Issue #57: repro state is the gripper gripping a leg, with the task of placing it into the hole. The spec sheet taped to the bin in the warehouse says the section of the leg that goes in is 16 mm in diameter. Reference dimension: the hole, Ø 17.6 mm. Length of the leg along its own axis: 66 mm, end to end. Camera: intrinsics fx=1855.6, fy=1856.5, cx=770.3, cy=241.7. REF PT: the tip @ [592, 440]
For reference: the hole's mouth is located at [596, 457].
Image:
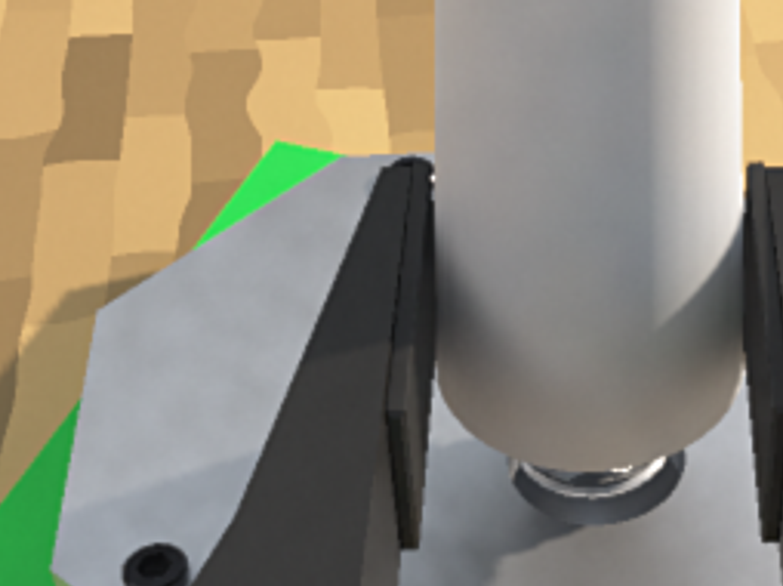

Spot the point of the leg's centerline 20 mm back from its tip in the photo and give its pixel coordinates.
[590, 289]
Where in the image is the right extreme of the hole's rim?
[685, 456]
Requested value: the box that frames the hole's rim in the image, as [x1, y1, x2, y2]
[507, 394, 684, 525]
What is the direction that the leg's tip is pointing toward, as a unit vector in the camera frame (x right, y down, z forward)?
[-0.06, 0.75, 0.66]
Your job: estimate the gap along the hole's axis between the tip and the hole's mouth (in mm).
3.1
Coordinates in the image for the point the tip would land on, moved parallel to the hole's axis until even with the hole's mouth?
[592, 461]
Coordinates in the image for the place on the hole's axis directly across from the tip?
[596, 435]
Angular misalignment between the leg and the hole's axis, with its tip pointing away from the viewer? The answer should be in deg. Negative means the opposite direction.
0
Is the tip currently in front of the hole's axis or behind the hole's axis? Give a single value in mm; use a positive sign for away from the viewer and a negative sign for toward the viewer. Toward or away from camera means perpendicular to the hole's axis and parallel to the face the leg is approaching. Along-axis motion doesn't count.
-0.6
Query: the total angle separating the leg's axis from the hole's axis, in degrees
0
